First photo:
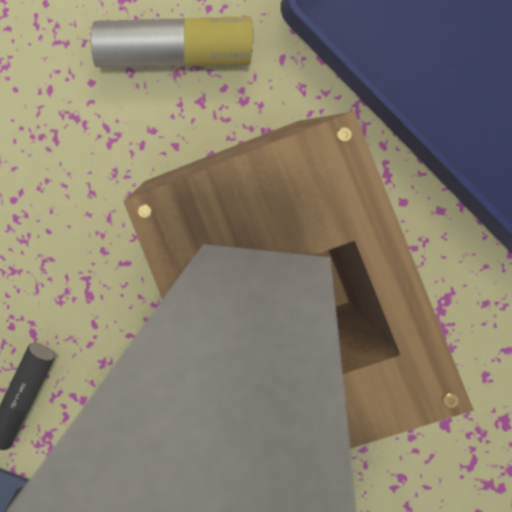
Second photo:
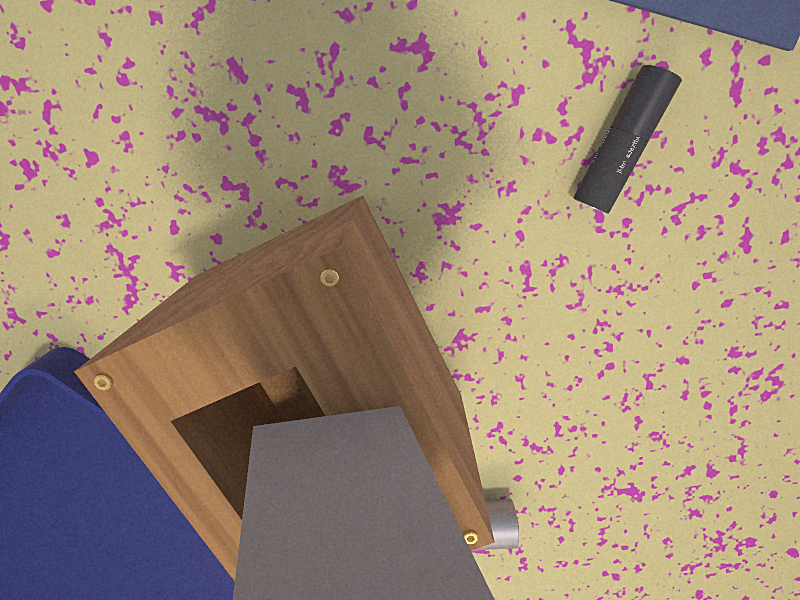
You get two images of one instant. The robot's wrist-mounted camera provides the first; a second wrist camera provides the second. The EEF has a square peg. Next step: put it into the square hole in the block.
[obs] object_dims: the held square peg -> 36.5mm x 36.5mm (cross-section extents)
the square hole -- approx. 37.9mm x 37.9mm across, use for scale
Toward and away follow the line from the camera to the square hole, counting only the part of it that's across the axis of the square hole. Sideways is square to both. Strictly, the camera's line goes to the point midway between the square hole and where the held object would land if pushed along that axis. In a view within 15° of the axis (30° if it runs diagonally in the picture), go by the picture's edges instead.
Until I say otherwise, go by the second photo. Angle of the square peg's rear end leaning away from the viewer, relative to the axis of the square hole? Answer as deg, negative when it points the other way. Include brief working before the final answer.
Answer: Leading end at (333, 477)
30 mm back along its center line: (347, 562)
If it were straight, that would be at (316, 575)
The difference has a component of 16.8 px toward the viewer
At about 3.77 px/mm, that's 16.8 / 3.77 = 4.5 mm
Its rear end leans asin(4.5 / 30) = 9° that way, so its leading end points away from the viewer
So: -9
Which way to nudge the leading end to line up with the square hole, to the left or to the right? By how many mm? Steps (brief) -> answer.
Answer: Leading end at (333, 477), square hole at (268, 449)
Gap along the axis ≈ 6.6 mm
Pushed straight in, it lands at (336, 460)
Its miss has a component of 68.4 px to the right
Scale that way ≈ 3.7 px/mm
Offset = 68.4 / 3.7 = 18.5 mm
So: Left, 18.5 mm
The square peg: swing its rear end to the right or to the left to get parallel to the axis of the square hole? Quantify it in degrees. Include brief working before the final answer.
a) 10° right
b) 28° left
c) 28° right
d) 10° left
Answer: Leading end at (333, 477)
30 mm back along its center line: (347, 562)
If it were straight, that would be at (316, 575)
The difference has a component of 26.0 px to the right
At about 4.86 px/mm, that's 26.0 / 4.86 = 5.3 mm
Its rear end leans asin(5.3 / 30) = 10° that way, so its leading end points to the left
So: d
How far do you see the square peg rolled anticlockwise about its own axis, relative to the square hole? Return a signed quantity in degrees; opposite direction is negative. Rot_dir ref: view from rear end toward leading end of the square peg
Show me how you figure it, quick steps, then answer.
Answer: Across its leading end, its midline runs from (266, 488) to (397, 466)
Matched to the square hole, that would run from (274, 510) to (391, 444)
So it's rolled about 24° clockwise
So: -24
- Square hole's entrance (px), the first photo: (318, 318)
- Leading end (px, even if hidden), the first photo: (262, 308)
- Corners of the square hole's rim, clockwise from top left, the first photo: (237, 282), (354, 240), (400, 355), (282, 394)
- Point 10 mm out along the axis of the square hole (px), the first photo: (326, 329)
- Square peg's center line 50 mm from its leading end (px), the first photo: (240, 397)
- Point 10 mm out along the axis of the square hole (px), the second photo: (259, 474)
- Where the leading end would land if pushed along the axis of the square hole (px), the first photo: (259, 301)
